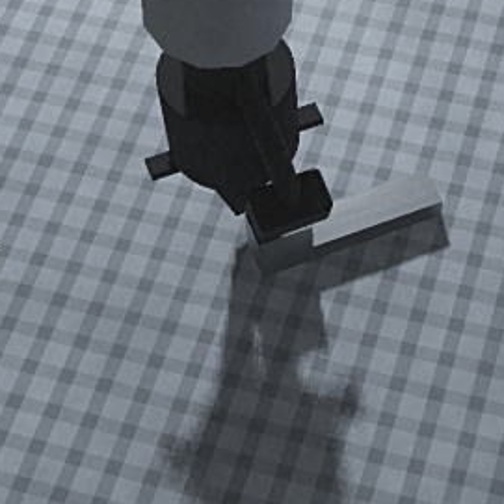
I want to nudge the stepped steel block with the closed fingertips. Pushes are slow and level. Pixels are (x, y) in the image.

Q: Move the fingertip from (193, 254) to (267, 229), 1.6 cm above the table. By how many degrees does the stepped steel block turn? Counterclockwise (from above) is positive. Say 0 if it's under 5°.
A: 0
